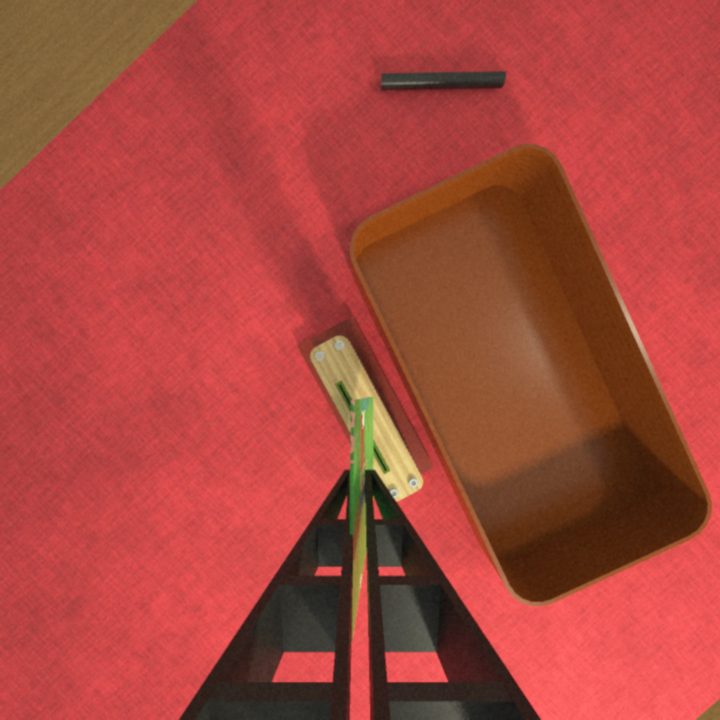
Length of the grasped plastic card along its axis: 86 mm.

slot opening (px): (363, 428)
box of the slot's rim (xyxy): [339, 385, 386, 469]
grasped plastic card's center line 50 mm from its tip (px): (364, 475)
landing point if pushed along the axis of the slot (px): (371, 442)
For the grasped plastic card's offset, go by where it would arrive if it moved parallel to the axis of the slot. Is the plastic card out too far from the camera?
Yes
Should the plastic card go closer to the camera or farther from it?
Closer
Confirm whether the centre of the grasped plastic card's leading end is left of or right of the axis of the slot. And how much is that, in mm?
right, 4.2 mm
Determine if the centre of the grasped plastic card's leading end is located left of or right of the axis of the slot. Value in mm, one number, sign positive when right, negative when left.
4.2
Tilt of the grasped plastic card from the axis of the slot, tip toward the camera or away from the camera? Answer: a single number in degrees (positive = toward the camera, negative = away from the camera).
-8.4
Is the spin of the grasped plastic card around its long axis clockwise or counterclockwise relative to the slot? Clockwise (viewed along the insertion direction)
clockwise
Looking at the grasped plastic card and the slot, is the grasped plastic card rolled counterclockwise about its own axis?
no
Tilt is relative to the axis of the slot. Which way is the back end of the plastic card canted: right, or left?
It's canted left.
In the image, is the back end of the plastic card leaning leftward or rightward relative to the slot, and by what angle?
Leftward, 5.0°
